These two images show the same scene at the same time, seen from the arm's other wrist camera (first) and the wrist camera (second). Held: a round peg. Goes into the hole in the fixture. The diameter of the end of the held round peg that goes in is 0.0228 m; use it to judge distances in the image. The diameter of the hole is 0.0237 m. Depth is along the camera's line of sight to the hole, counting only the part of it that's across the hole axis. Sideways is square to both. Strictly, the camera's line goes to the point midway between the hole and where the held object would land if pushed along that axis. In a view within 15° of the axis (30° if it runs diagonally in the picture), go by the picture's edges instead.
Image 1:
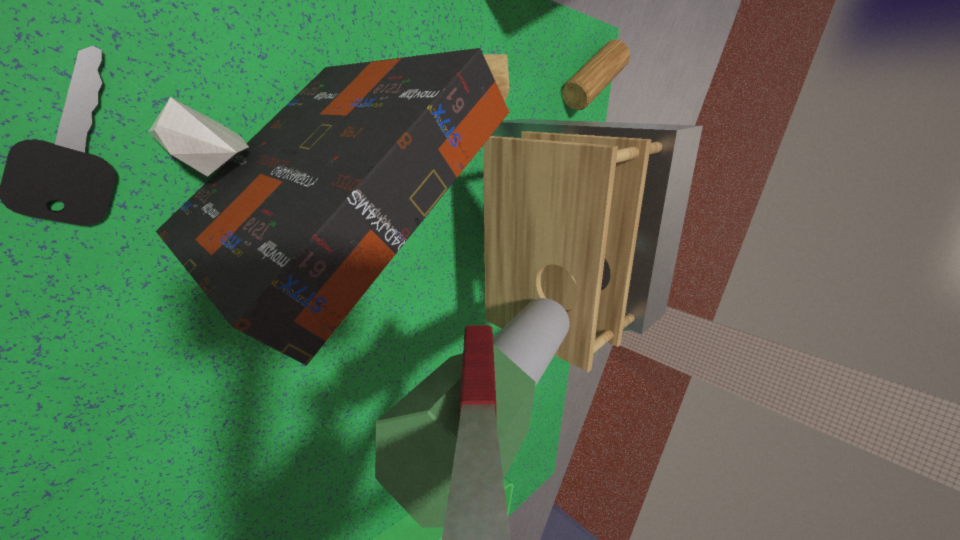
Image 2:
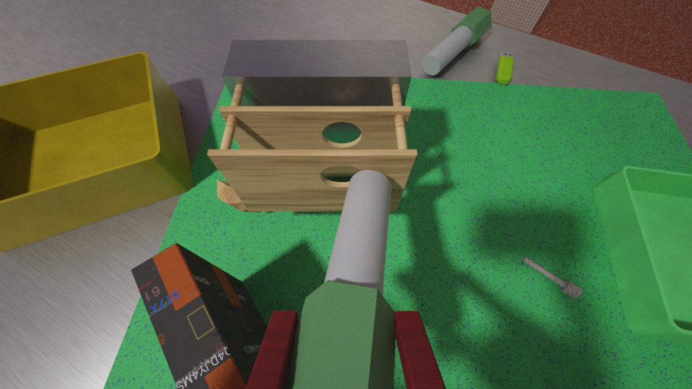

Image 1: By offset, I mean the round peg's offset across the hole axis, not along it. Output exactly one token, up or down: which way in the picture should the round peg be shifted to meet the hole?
up

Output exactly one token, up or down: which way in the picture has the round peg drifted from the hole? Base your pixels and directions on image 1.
down

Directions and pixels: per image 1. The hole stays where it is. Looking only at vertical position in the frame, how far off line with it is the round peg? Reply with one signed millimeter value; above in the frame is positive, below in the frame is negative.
-10.3 mm

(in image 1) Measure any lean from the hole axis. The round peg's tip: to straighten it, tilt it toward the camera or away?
Toward, by 22°.

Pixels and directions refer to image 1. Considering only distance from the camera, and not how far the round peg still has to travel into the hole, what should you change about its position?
Move it closer to the camera
